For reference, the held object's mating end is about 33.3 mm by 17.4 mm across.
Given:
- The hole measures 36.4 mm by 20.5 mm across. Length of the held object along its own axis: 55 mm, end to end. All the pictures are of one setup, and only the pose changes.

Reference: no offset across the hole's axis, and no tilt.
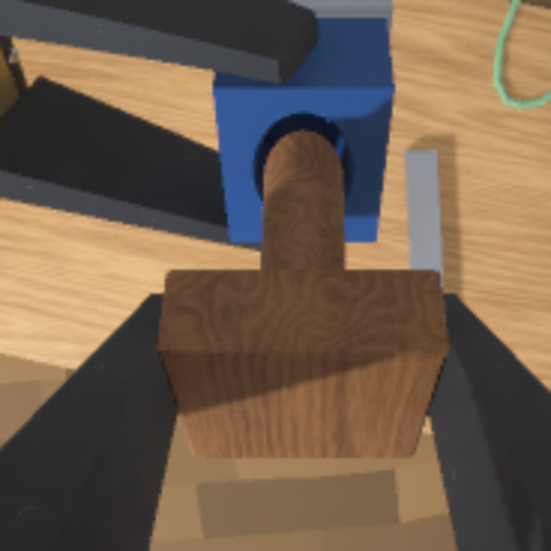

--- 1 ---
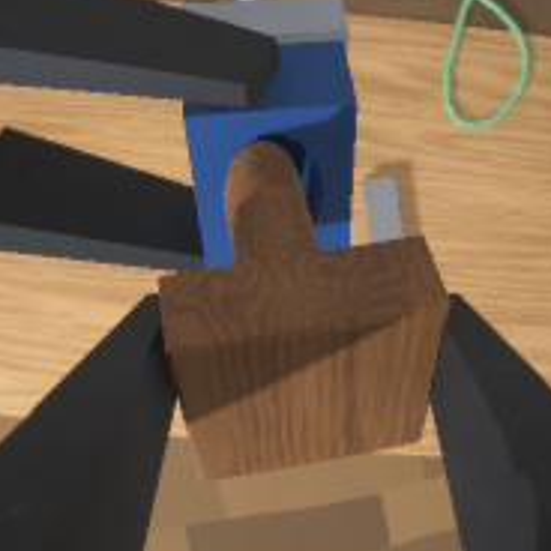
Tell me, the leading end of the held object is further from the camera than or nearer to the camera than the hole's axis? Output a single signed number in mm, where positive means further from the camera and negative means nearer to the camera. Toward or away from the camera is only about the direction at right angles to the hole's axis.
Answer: -3

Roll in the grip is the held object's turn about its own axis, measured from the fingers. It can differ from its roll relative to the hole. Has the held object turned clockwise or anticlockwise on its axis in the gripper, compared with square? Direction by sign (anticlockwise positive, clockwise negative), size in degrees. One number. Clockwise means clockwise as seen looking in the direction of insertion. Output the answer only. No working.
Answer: +1

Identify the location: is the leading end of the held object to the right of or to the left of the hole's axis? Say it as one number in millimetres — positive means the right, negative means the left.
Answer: -3

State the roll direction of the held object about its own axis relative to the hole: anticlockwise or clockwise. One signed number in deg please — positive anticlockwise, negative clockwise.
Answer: 0

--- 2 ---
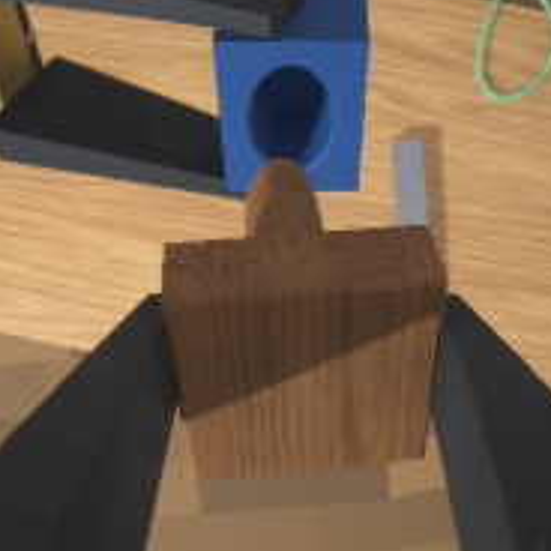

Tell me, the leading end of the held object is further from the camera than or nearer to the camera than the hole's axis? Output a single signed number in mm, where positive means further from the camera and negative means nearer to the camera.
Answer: +3

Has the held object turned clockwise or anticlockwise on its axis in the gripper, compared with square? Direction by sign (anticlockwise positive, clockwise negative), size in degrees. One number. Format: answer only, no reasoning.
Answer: +1

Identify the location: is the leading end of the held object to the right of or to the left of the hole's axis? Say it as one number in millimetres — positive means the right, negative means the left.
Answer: -2

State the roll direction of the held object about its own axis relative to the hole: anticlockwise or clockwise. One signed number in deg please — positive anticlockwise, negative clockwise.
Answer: 0

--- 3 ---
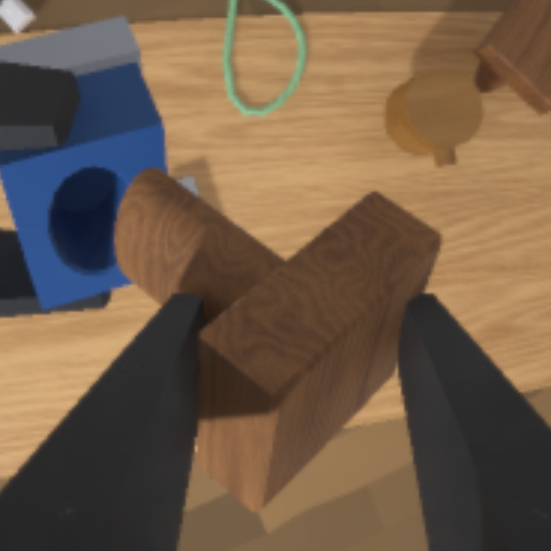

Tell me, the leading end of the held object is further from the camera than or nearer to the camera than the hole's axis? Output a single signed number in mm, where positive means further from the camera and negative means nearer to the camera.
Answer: -10

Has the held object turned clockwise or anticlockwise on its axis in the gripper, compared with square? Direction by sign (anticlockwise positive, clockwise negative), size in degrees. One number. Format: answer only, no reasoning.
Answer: -10

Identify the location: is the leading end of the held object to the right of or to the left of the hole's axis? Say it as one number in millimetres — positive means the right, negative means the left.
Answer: +10

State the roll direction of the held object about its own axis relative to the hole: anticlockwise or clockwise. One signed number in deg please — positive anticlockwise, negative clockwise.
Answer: -4

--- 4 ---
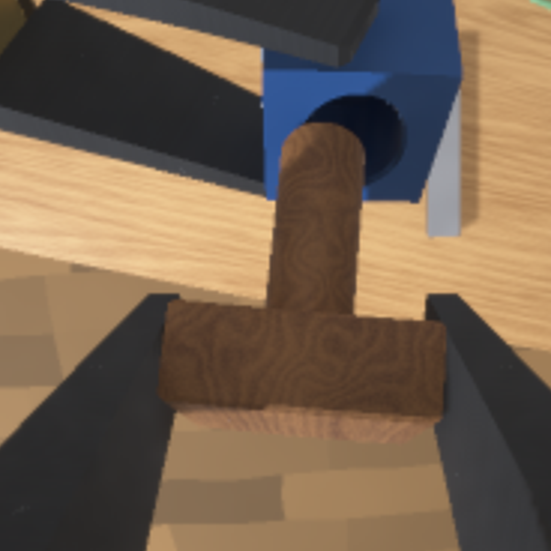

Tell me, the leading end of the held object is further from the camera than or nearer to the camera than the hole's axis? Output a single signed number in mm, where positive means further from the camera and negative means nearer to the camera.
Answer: +2

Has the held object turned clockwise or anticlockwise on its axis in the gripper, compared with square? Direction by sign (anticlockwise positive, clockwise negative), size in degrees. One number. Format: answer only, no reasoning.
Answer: 0

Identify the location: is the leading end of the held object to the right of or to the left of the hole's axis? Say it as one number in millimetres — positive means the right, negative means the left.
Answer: -6

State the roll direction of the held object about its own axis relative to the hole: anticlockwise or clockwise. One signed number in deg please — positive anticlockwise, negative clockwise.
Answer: +1

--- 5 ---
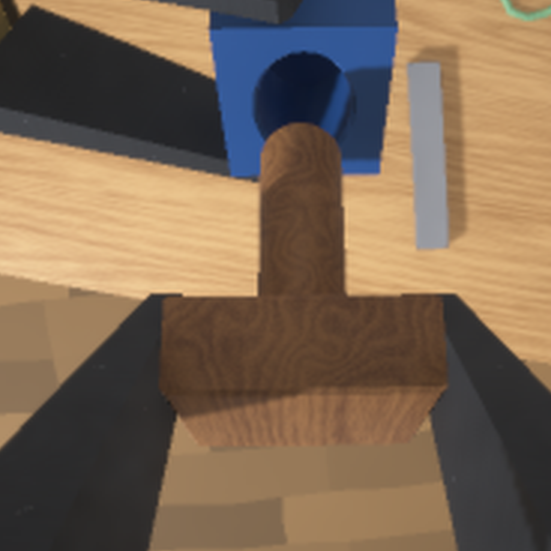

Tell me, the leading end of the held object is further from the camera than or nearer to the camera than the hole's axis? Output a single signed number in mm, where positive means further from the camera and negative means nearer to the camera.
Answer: +4

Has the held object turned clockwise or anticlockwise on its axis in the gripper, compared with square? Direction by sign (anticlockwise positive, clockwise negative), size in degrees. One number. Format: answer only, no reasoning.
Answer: 0

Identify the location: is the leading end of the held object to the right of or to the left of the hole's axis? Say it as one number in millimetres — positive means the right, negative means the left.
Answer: -1

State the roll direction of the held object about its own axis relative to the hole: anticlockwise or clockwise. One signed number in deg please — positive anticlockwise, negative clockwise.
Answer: -1

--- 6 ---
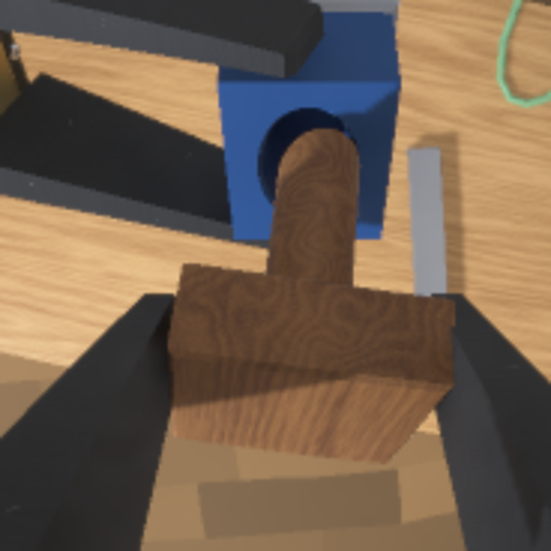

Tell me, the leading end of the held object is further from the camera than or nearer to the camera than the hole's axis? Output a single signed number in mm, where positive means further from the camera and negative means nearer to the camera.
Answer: -1

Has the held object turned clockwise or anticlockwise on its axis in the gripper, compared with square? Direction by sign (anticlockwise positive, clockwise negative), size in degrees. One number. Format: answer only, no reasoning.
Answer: -8

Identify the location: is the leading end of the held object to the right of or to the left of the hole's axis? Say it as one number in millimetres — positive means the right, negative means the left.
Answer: +2

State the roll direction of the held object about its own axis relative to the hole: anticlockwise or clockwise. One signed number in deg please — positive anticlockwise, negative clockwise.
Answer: -8

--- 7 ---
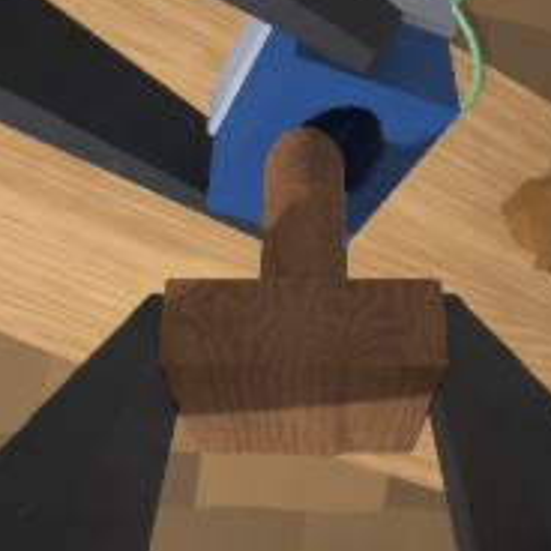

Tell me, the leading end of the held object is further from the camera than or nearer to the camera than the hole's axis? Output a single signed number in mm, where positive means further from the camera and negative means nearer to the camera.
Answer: +3

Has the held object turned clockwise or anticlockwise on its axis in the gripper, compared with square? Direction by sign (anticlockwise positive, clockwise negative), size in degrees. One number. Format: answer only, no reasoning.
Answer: 0

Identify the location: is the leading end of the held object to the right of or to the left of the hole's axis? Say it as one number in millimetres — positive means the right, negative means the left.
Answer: -4

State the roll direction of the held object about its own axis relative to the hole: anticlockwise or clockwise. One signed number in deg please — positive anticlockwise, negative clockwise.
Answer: +24
